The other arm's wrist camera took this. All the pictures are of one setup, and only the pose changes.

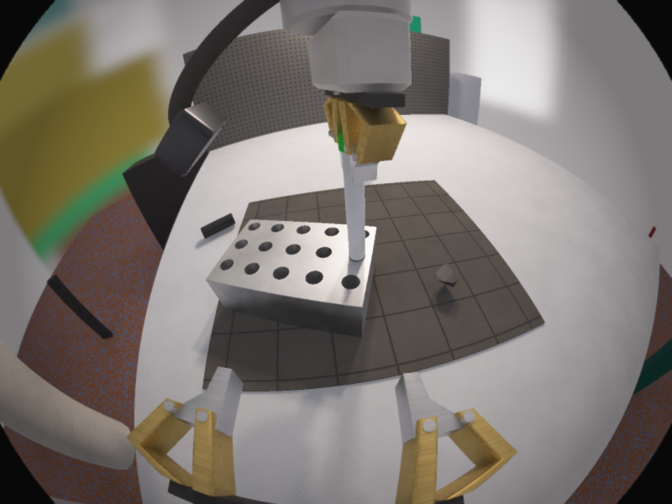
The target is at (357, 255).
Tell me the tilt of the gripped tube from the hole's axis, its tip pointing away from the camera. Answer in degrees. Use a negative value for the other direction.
0

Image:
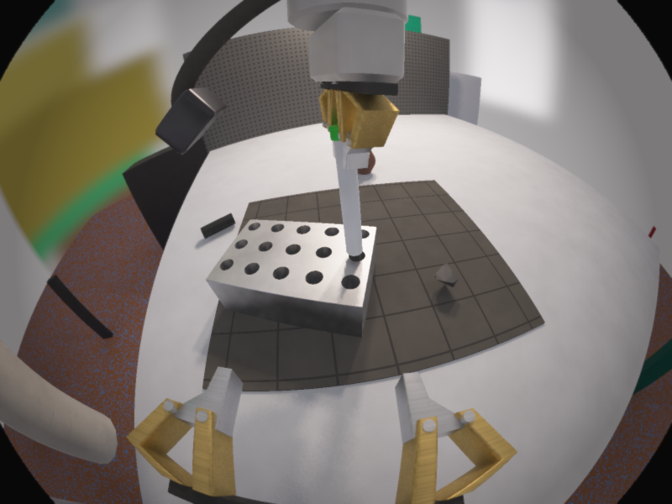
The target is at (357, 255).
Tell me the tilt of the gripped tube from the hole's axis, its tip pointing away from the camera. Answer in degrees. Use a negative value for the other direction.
-7

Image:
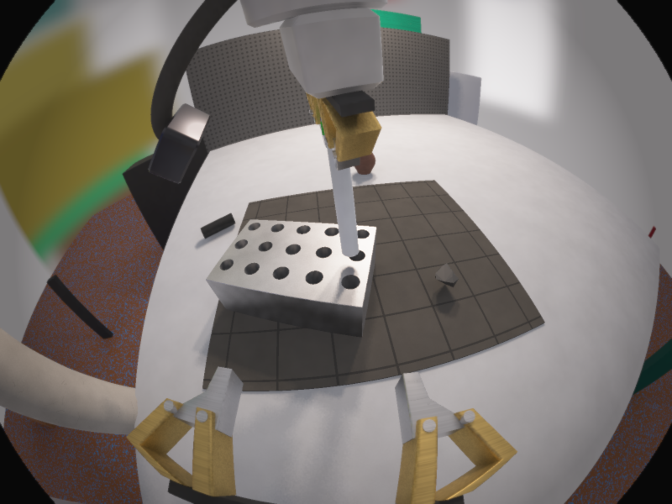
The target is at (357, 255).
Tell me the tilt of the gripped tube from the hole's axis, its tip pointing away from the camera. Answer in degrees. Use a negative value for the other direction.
-12

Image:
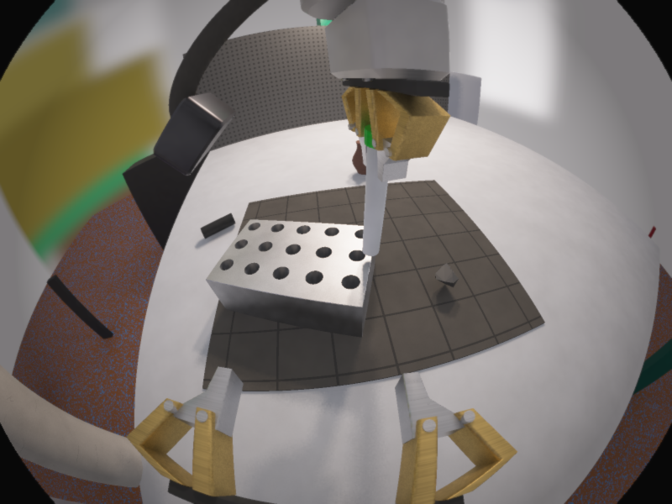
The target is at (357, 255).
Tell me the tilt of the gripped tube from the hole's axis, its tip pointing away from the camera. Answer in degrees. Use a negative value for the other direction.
6
